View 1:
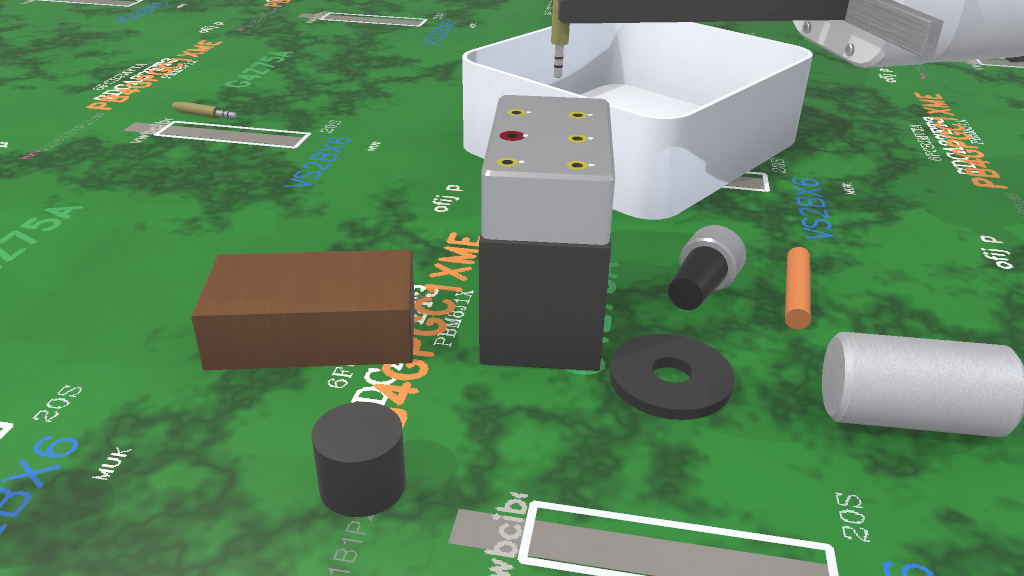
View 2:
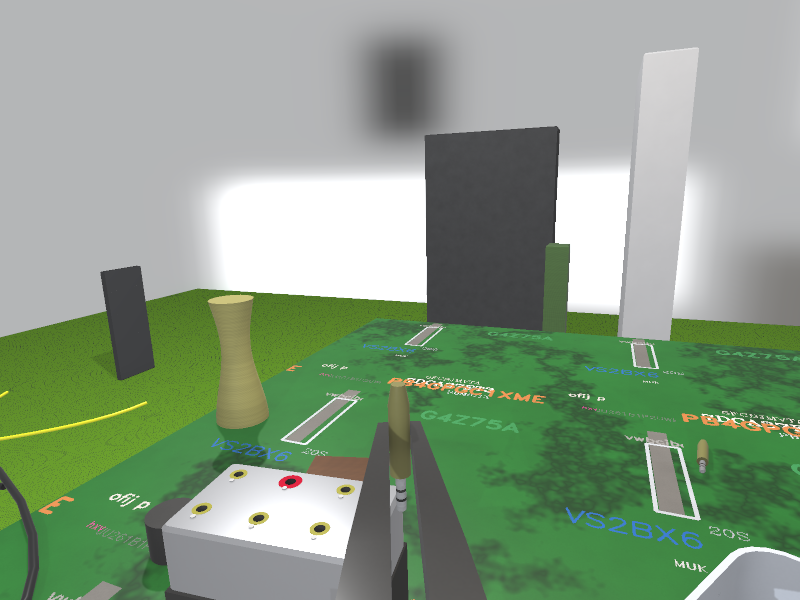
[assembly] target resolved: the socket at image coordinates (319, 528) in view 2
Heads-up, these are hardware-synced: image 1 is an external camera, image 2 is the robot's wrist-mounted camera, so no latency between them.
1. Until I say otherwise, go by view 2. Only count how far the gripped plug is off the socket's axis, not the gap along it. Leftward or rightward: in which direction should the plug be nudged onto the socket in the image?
Leftward
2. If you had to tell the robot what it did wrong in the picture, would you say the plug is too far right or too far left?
I'd say it's too far right.
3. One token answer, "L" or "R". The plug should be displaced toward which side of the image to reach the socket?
L
